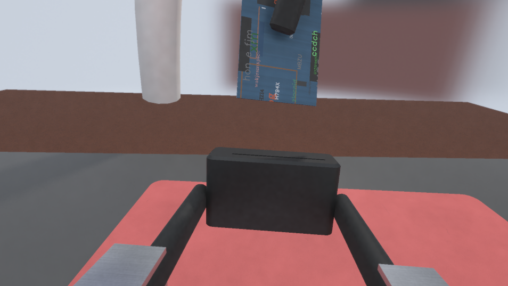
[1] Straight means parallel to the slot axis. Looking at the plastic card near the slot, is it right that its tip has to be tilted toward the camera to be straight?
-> No
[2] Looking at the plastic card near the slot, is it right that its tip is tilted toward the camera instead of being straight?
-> Yes
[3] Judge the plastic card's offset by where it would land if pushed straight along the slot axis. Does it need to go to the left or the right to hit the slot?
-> right
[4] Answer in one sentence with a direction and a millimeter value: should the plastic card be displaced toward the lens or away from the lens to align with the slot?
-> It should be displaced 17.2 mm toward the lens.
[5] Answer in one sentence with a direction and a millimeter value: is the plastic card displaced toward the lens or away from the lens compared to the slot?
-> It is displaced 17.2 mm away from the lens.
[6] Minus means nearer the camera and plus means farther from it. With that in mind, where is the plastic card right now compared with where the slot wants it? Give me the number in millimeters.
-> +17.2 mm
